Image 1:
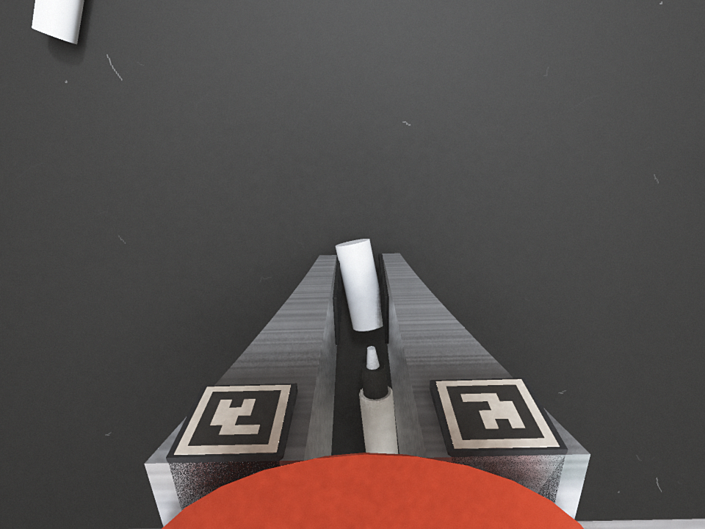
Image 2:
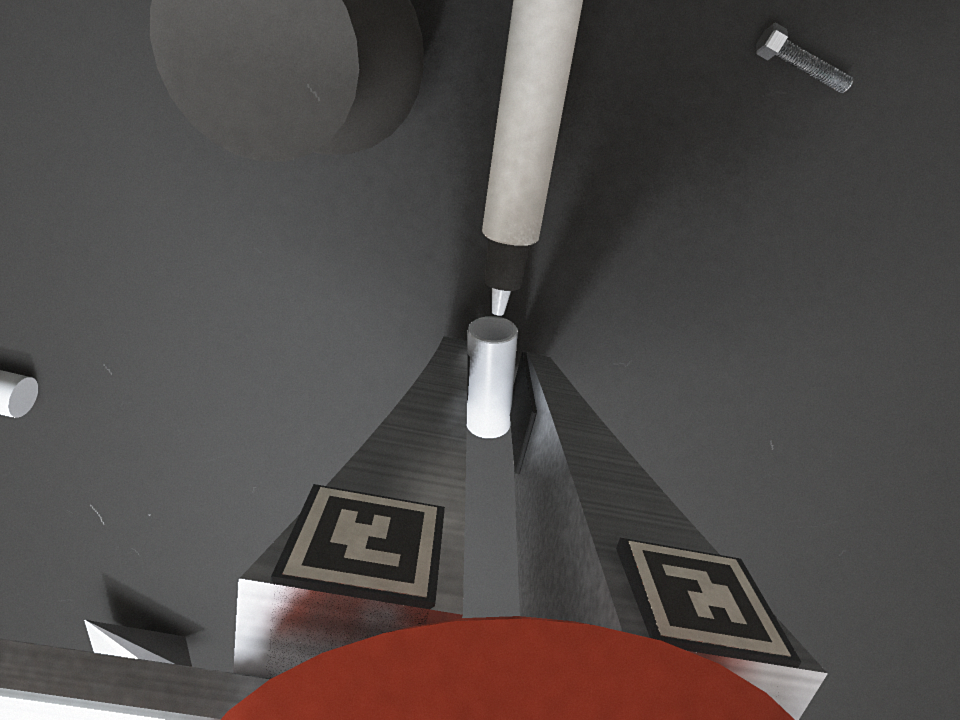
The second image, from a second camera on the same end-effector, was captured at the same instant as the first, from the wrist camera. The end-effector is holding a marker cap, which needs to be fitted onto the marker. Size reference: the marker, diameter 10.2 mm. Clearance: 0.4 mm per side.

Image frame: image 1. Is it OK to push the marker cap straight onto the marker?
No. Tilt the marker cap's rear end 6 degrees right and 8 degrees toward the camera, pivoting on its leading end. Move the marker cap 5.4 mm toward the camera. Then guide it straight on.

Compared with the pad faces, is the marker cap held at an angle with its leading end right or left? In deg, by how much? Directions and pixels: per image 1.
right, 10 degrees
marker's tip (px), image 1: x=371, y=348
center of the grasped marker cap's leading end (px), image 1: x=369, y=325
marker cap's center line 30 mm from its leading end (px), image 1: x=354, y=251
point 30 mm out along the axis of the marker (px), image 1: x=363, y=275
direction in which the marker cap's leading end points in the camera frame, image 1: [0.20, 0.97, 0.16]
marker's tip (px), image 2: x=497, y=312
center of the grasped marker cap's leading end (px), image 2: x=492, y=328
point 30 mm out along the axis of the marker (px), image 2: x=482, y=411
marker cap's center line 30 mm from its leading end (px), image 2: x=488, y=413
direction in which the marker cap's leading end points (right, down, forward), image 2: [0.03, -0.81, -0.59]
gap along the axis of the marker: 7.1 mm
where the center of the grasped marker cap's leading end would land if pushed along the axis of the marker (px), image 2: x=496, y=304
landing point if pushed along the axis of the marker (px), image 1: x=371, y=341

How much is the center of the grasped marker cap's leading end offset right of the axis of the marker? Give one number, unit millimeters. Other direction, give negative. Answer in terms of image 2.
-0.6

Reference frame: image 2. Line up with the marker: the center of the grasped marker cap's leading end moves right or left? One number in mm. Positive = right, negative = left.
+0.6
